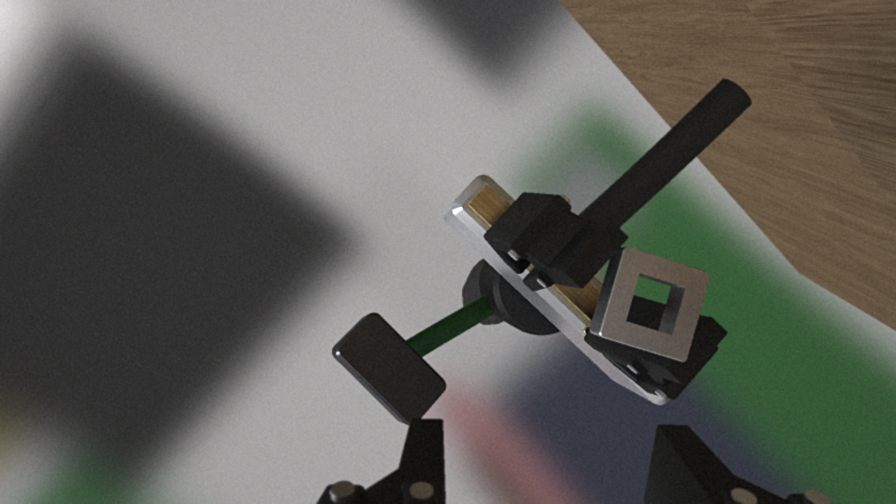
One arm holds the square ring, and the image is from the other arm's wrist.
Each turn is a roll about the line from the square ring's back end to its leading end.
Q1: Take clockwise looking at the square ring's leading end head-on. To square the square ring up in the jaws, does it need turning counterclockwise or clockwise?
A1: Clockwise
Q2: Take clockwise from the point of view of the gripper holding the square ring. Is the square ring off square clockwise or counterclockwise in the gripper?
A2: Clockwise
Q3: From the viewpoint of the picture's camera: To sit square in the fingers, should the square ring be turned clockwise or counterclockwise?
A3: Clockwise
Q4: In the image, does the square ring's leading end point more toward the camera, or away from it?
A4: Toward
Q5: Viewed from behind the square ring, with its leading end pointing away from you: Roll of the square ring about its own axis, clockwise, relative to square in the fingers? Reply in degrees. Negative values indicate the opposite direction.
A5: 26
